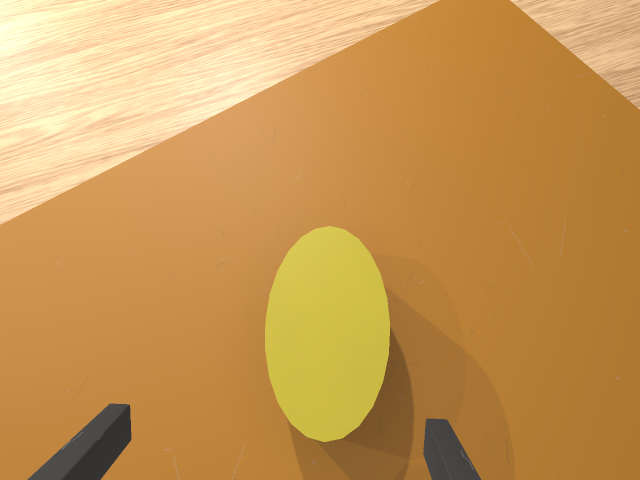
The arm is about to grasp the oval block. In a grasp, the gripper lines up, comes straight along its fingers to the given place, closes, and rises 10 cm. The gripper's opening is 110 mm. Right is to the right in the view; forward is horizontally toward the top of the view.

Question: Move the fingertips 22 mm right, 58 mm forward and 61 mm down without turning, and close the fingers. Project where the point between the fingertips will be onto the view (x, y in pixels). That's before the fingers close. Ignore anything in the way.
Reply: [330, 308]

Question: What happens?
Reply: It's held firmly, and lifts cleanly.
